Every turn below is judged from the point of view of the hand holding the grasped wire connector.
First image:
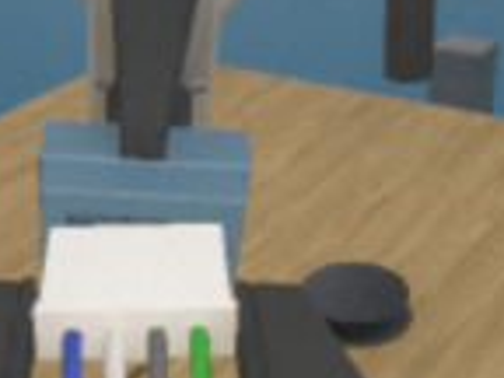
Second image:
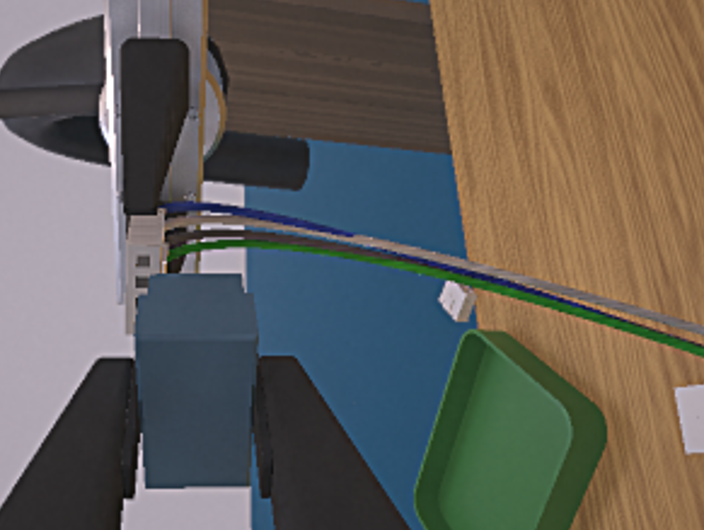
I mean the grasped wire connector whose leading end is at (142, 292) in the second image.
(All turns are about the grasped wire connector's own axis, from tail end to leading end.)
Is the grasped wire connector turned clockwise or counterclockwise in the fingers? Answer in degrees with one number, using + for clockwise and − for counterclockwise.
-2.4
